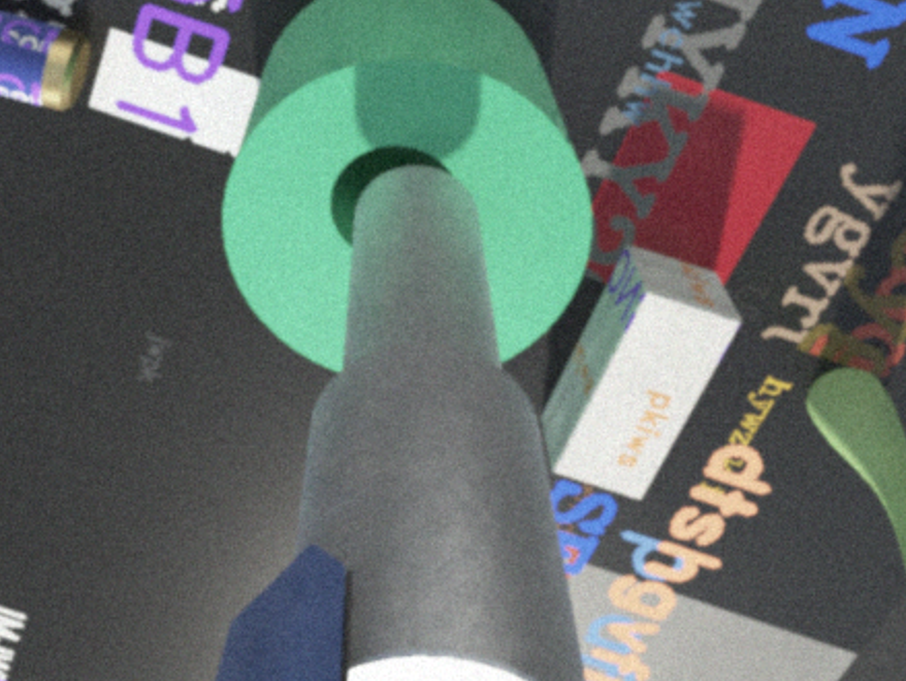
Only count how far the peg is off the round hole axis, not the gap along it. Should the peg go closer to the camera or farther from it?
Farther
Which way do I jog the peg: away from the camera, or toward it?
away
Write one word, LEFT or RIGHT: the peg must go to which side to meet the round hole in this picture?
LEFT
